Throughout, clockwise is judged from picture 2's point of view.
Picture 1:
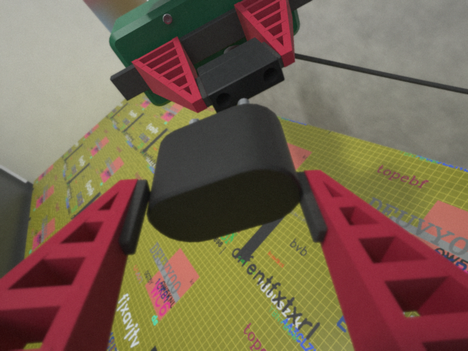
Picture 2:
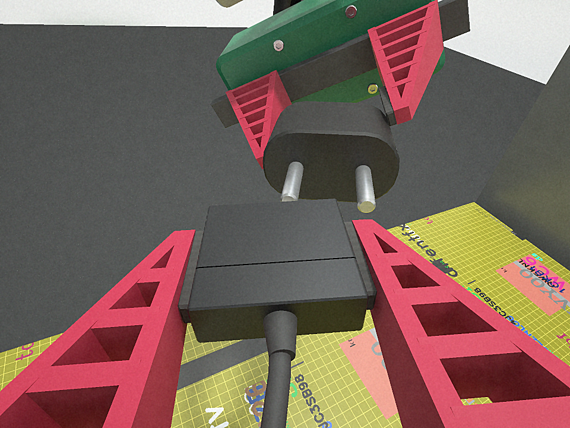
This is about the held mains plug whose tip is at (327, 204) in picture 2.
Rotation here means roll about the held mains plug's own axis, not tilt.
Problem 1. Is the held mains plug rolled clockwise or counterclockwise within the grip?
clockwise
